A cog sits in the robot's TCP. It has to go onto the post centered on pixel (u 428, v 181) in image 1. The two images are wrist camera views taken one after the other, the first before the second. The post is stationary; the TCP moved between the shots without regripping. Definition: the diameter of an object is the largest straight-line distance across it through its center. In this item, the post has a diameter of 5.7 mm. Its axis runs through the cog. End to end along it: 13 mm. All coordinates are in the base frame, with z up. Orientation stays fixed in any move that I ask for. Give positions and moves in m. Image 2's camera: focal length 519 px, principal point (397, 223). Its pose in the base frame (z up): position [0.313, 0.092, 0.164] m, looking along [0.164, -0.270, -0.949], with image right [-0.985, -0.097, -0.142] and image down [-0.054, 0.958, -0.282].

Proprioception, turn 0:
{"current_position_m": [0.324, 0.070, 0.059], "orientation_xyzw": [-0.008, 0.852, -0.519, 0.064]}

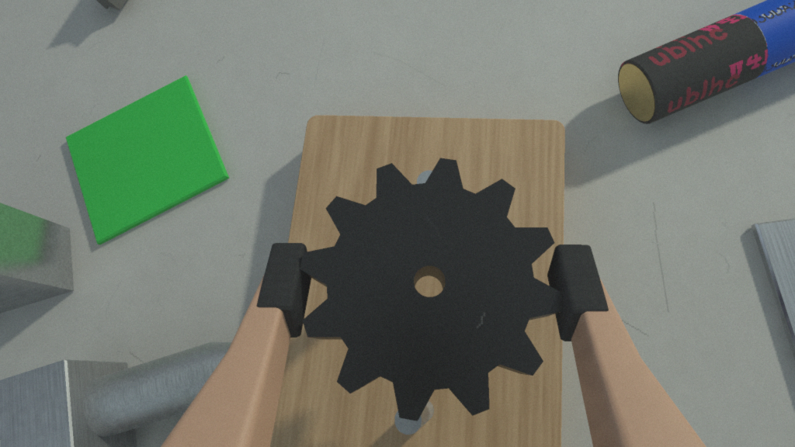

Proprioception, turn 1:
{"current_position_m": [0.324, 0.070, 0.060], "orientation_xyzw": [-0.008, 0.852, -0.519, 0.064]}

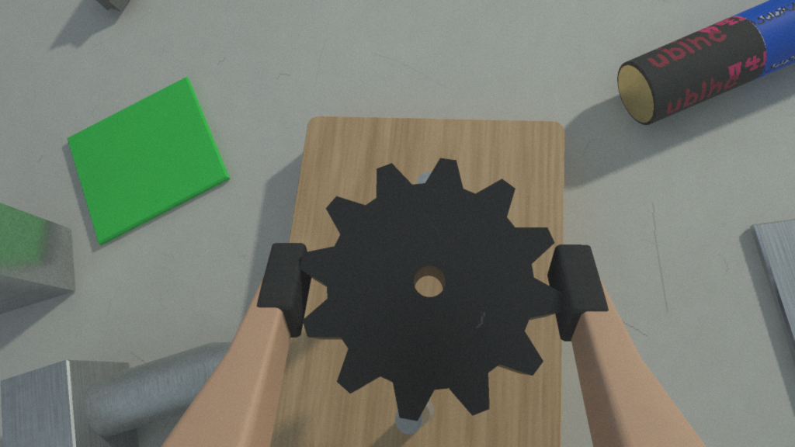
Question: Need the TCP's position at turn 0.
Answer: [0.324, 0.070, 0.059]

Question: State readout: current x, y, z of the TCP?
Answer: [0.324, 0.070, 0.060]
